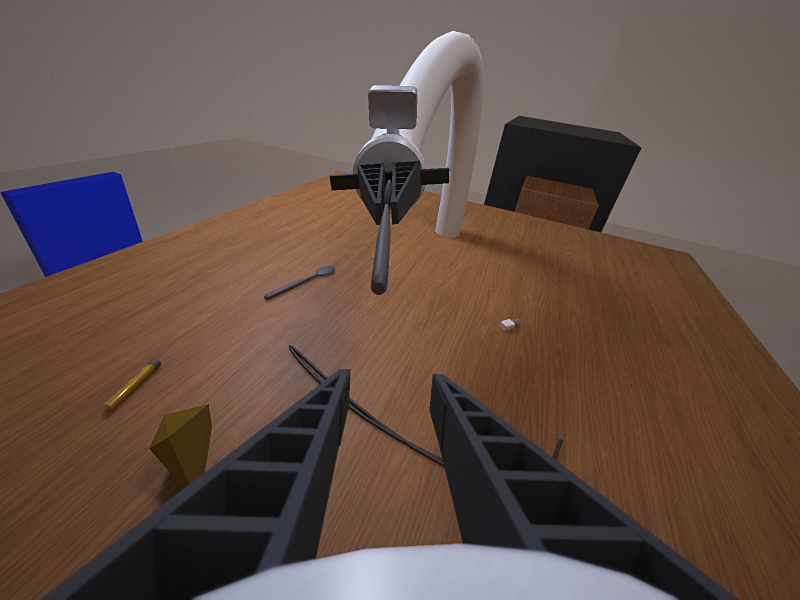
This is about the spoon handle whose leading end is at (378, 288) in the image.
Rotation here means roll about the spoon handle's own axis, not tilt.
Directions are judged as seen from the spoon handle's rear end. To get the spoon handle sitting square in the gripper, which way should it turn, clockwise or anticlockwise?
clockwise
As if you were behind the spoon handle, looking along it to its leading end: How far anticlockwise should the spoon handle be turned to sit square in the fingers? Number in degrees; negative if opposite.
-10
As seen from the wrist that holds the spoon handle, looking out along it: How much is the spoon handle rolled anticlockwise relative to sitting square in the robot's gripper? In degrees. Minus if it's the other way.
10
